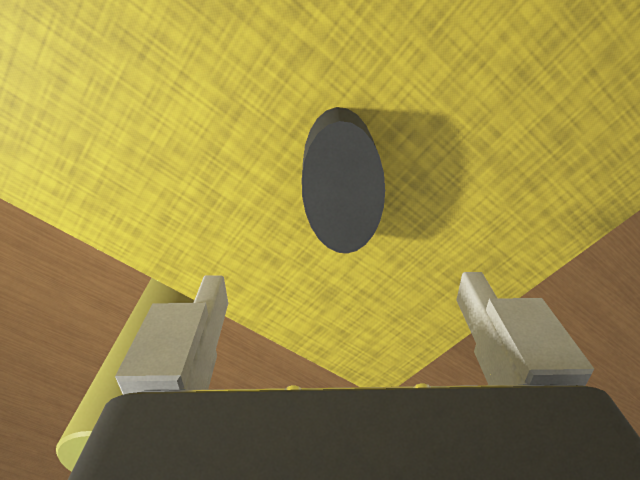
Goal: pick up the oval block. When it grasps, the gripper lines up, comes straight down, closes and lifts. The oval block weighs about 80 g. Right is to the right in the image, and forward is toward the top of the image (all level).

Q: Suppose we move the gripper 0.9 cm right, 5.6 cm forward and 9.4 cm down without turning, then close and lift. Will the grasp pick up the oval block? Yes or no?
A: No

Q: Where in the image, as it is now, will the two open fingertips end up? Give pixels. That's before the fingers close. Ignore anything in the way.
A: (262, 95) and (440, 93)

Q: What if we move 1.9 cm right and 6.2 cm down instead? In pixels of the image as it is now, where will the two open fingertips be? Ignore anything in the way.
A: (283, 216) and (458, 213)

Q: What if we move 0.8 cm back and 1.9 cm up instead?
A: (219, 337) and (470, 333)

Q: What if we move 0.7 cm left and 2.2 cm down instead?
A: (221, 258) and (429, 256)

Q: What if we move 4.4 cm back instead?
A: (238, 363) and (441, 360)

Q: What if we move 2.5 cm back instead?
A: (233, 333) and (448, 330)

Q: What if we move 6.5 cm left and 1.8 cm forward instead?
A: (50, 255) and (299, 251)

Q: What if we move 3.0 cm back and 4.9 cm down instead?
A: (250, 275) and (421, 272)

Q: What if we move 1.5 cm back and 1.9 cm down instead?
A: (238, 288) and (440, 285)
